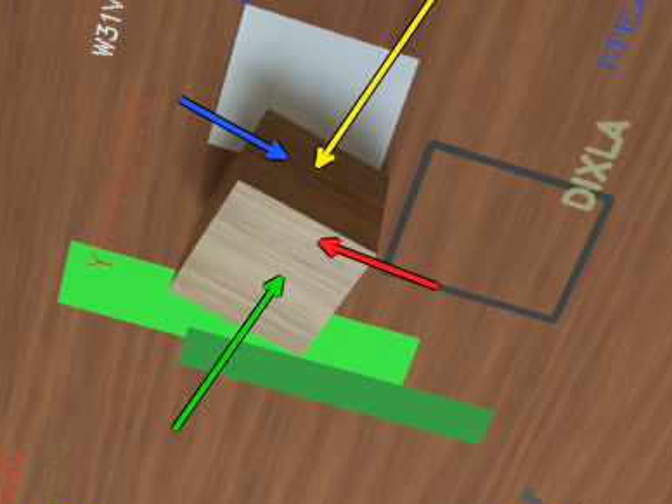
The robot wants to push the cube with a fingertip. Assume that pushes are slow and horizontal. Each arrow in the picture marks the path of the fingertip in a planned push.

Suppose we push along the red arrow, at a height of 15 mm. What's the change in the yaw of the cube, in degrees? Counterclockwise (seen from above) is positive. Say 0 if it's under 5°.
0
